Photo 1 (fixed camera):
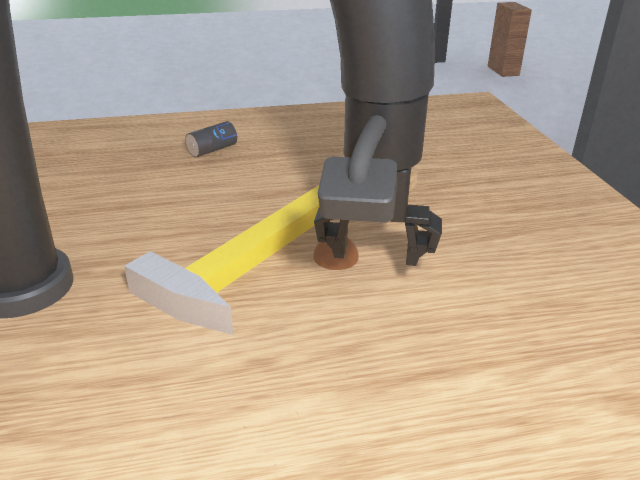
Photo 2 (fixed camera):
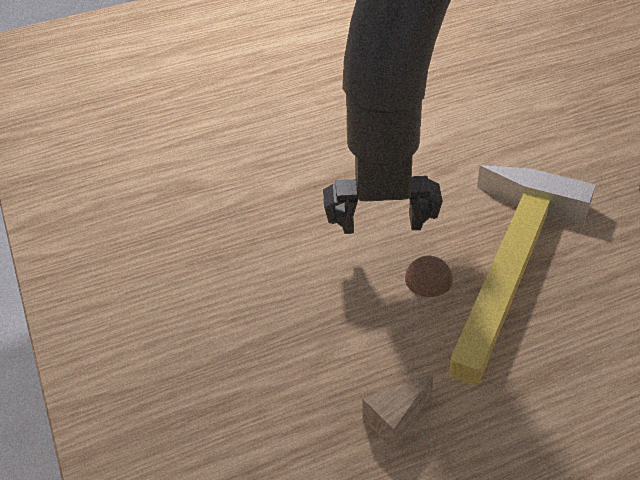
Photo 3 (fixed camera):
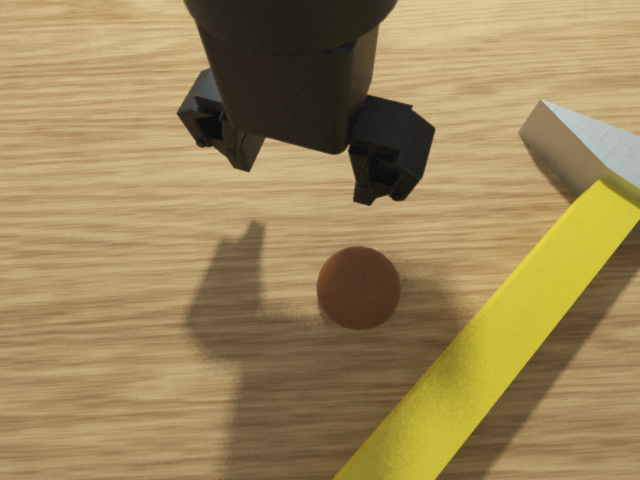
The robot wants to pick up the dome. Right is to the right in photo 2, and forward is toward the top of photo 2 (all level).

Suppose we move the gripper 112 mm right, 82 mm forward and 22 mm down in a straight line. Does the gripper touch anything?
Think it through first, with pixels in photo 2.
Path of the gripper's tip: (381, 223) to (484, 182)
Height above the table: 36 mm to 14 mm
After 105 mm, a finger hits the hammer at (501, 175).
Answer: Yes
